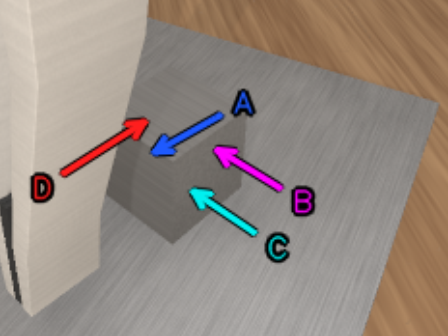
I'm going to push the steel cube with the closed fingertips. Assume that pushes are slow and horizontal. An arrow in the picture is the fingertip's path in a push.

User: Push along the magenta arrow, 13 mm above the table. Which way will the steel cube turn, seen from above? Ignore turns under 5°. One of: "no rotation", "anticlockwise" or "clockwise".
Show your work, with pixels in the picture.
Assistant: The push goes from (279, 187) to (217, 150).
In the picture, it goes mostly left.
The center of mass is at (171, 150). Projected to the push's height, it's at (171, 158).
The push's line passes above the center of mass.
Pushing left, above the center of mass, turns it counterclockwise.
Answer: anticlockwise
